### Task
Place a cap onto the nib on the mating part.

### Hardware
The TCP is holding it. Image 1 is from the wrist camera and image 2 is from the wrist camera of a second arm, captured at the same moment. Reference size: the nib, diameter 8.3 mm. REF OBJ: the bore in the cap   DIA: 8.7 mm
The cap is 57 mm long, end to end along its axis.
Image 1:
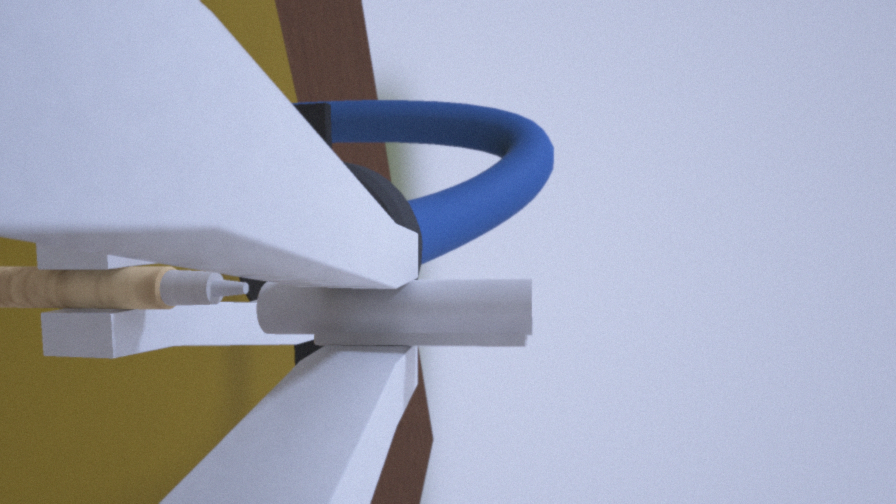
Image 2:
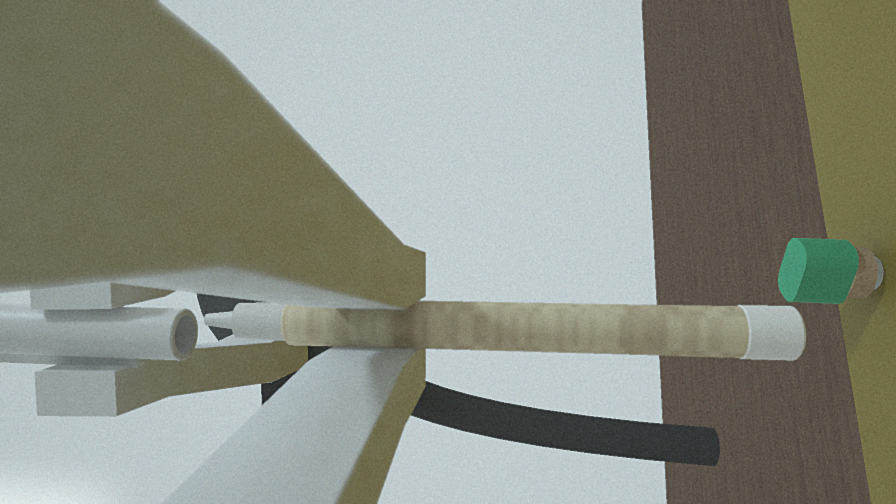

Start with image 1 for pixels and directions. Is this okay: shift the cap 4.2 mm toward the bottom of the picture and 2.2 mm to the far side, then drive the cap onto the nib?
No. That move goes the wrong way. Shift the cap 4.2 mm toward the top of the picture and 2.2 mm to the far side. Then slide it straight on.
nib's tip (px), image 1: (245, 288)
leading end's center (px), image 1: (268, 307)
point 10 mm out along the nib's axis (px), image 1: (287, 288)
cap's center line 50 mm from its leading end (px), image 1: (498, 306)
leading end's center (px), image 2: (185, 334)
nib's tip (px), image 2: (207, 319)
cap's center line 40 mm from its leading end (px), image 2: (20, 328)
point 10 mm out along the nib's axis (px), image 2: (163, 318)
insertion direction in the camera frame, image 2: [0.99, 0.01, -0.12]
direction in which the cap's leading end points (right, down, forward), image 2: [0.99, 0.02, -0.10]
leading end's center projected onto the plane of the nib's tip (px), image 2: (213, 335)
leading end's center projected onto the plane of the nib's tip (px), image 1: (240, 307)
